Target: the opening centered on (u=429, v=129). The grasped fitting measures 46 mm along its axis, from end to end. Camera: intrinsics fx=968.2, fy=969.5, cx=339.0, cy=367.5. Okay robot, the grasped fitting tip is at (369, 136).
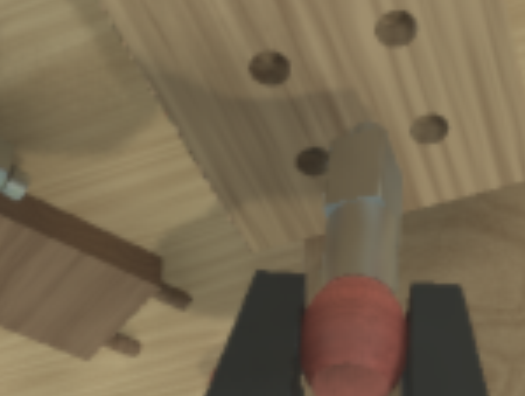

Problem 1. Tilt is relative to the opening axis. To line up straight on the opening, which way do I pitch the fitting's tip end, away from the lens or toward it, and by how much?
Toward the lens, 2°

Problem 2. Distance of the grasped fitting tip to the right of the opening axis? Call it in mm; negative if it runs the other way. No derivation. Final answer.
-9.2

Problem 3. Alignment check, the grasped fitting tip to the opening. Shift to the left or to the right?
right

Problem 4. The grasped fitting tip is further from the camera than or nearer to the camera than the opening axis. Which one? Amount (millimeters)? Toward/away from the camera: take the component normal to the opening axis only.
4.2 mm nearer

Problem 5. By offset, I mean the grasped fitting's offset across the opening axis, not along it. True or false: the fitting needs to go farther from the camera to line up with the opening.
True
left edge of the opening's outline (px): (409, 132)
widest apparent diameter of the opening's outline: 39 px
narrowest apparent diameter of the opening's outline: 30 px
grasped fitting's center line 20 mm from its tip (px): (362, 231)
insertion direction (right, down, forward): [-0.04, -0.81, 0.59]
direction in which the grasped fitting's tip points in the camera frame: [0.07, -0.80, 0.60]
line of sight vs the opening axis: 41°
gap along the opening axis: 4.5 mm
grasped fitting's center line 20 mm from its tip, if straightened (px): (377, 233)
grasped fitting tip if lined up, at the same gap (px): (432, 149)
